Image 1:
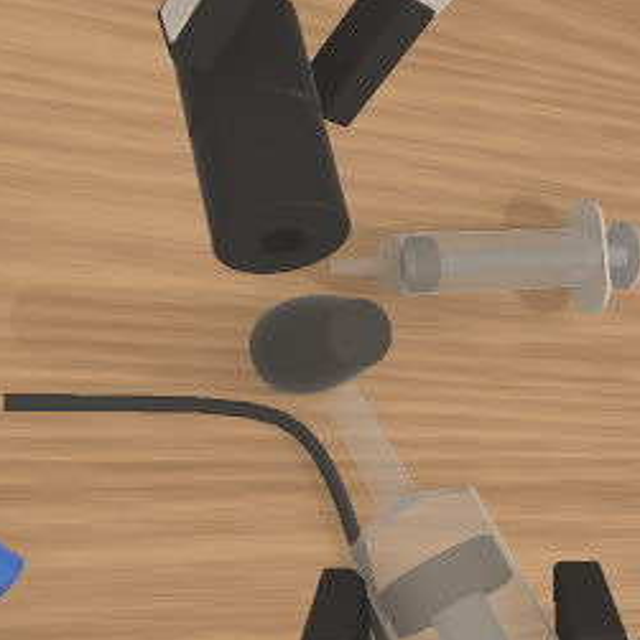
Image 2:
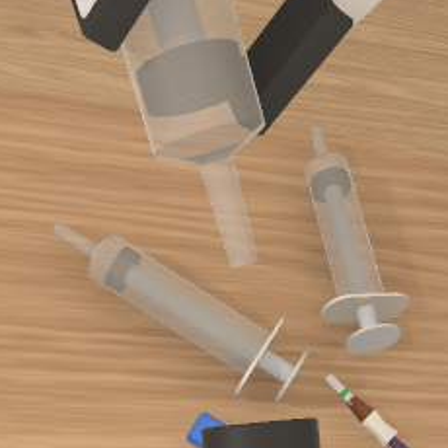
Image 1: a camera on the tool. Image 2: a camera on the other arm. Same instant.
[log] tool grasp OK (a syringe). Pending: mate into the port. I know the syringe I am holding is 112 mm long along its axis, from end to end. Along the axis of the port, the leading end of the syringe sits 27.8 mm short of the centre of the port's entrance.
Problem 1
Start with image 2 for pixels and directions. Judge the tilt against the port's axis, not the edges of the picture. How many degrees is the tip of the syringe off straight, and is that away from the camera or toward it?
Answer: 9°, away from the camera

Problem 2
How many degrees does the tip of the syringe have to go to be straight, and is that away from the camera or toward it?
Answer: 9°, toward the camera

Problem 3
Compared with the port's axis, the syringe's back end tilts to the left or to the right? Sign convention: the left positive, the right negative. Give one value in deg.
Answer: 11

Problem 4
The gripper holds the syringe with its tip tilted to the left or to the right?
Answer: The tip is tilted to the right.

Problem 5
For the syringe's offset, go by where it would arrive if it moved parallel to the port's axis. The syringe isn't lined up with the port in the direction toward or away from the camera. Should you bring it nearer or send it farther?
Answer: Farther

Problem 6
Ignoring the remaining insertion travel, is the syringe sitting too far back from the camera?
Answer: No.

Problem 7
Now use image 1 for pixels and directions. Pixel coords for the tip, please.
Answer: (341, 394)

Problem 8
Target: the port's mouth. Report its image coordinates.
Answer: (283, 241)

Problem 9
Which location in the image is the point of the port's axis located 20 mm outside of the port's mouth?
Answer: (310, 359)

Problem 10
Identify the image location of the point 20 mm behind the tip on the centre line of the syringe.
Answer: (407, 515)

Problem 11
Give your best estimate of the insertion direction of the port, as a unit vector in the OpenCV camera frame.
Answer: [-0.25, -0.92, 0.30]

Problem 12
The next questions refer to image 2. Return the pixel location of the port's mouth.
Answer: (259, 423)

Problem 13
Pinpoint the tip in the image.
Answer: (244, 264)

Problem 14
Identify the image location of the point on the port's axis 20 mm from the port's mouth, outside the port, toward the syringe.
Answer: (248, 313)

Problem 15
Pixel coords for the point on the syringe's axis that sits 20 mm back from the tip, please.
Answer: (211, 147)

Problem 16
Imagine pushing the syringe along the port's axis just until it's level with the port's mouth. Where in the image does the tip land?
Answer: (260, 422)

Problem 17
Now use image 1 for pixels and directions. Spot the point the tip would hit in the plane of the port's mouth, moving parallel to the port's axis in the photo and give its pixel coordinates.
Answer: (301, 224)
